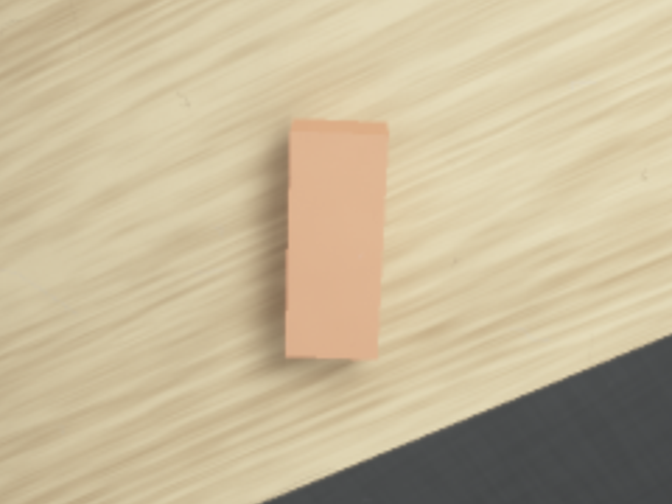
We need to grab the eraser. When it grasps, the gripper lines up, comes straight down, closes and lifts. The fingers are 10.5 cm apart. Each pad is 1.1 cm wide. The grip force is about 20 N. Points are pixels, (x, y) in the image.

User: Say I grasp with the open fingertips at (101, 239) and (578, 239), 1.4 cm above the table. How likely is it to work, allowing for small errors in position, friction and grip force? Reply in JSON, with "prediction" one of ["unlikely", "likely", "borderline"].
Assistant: {"prediction": "unlikely"}
